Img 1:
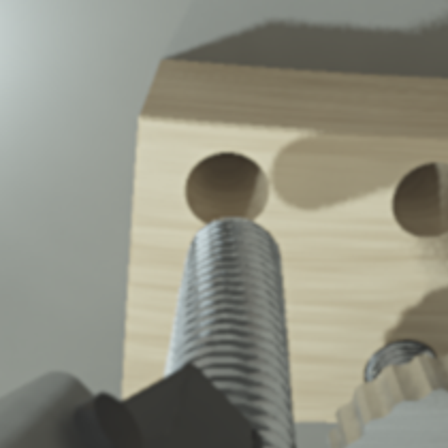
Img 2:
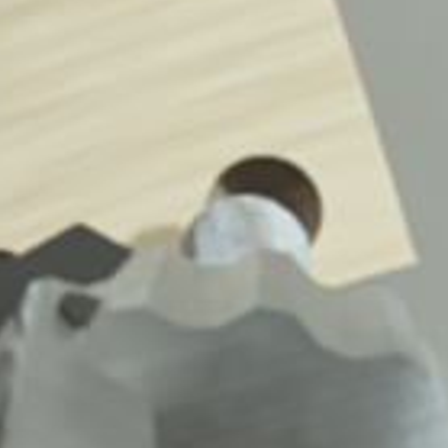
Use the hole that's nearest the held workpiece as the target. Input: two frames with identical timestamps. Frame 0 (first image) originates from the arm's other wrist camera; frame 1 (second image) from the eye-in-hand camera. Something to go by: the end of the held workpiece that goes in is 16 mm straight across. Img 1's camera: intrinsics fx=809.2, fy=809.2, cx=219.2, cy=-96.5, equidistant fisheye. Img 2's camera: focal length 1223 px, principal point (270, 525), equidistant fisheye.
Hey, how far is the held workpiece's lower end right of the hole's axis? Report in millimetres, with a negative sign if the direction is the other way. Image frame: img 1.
0.9
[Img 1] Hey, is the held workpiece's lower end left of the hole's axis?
No
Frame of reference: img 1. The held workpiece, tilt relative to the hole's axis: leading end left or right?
Right
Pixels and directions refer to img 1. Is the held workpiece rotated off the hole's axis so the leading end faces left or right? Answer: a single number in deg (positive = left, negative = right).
-2.1
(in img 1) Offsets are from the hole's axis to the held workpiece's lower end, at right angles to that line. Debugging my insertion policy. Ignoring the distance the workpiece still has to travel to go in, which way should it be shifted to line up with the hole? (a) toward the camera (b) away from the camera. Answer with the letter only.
a
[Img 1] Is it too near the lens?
No
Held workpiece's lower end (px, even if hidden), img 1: (233, 257)
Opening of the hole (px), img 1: (227, 191)
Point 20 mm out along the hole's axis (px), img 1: (228, 230)
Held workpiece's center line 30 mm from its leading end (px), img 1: (229, 354)
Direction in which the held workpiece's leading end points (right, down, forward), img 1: [0.04, -0.02, 1.00]
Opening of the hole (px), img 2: (264, 212)
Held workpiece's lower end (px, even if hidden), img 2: (244, 258)
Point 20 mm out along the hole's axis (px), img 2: (258, 247)
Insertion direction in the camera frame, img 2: [0.03, -0.46, 0.89]
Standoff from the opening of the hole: 28.7 mm
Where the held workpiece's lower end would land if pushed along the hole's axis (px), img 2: (254, 206)
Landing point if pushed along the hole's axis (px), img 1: (231, 197)
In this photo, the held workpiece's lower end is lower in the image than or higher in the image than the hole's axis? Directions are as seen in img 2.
Higher
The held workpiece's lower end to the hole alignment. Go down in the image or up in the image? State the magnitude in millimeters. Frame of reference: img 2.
Down, 0.9 mm
